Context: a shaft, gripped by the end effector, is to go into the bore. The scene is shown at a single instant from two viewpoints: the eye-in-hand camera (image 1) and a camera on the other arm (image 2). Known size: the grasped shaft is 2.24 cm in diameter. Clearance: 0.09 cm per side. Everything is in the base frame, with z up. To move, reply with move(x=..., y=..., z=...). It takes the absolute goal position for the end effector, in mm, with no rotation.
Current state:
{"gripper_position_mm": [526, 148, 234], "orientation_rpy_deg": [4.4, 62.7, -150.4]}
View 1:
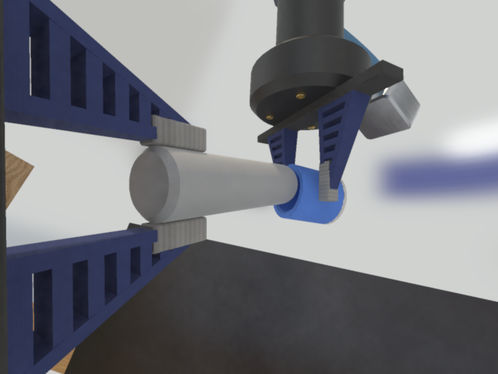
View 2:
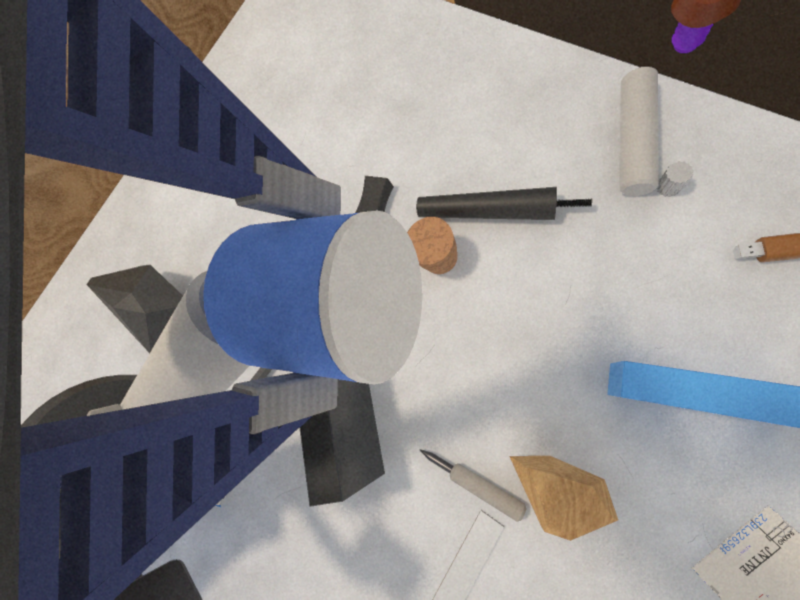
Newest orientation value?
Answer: [4.4, 62.7, -150.4]
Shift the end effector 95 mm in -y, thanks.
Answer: move(x=526, y=53, z=234)
